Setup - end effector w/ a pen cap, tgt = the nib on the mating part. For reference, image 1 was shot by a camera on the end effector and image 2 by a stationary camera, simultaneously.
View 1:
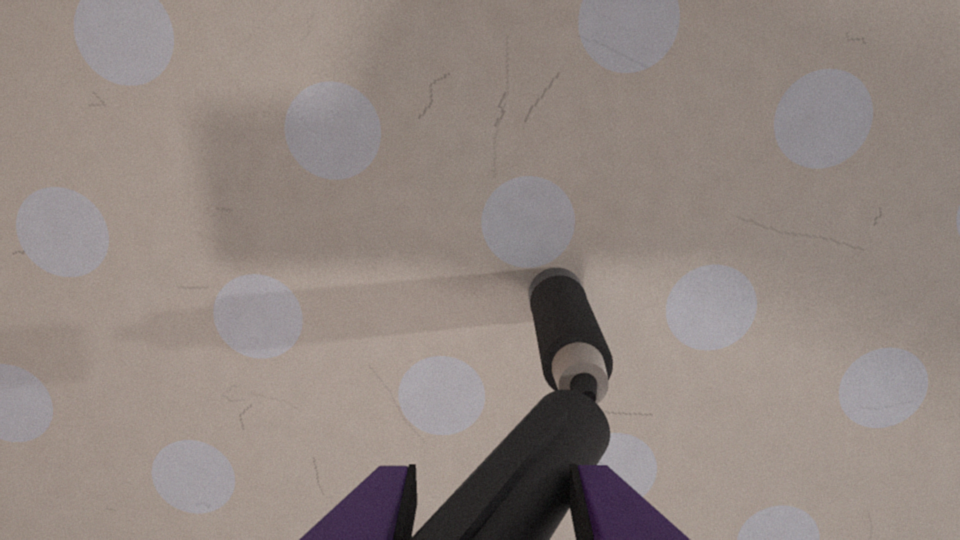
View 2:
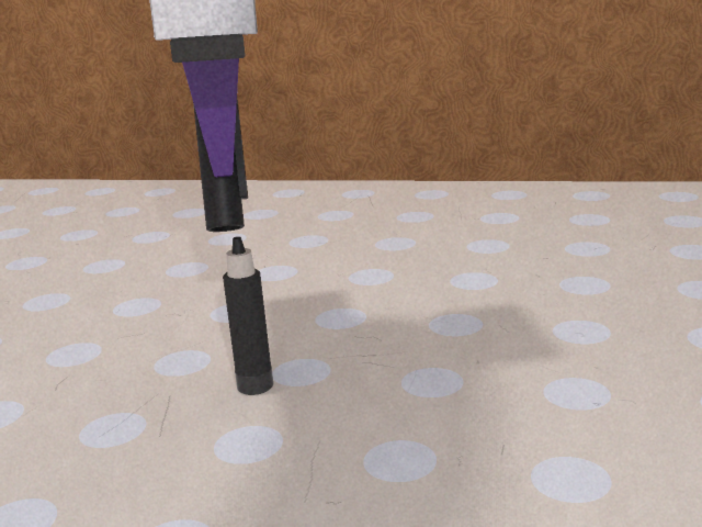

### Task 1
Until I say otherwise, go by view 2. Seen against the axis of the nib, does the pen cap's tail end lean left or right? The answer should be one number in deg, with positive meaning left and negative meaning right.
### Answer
-1.1

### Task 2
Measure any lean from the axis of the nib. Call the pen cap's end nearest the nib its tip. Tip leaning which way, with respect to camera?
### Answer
Toward the camera.

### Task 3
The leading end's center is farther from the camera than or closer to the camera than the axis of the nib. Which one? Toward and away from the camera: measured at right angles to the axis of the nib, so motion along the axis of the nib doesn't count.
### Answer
farther
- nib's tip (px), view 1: [587, 398]
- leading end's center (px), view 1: [571, 426]
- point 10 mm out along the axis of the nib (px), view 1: [596, 428]
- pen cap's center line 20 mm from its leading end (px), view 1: [524, 487]
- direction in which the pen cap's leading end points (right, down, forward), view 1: [0.45, -0.24, 0.86]
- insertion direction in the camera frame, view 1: [0.01, -0.27, 0.96]
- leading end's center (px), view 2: [225, 228]
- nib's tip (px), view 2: [236, 237]
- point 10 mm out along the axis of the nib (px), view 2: [233, 210]
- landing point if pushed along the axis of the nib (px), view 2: [226, 236]
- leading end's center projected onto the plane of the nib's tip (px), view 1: [569, 418]

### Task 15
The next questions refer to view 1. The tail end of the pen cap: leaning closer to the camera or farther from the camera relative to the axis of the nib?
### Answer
closer

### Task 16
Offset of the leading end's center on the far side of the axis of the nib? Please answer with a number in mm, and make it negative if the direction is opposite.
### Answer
+3

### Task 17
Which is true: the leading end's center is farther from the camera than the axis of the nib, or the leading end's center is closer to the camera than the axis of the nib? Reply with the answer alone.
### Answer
farther
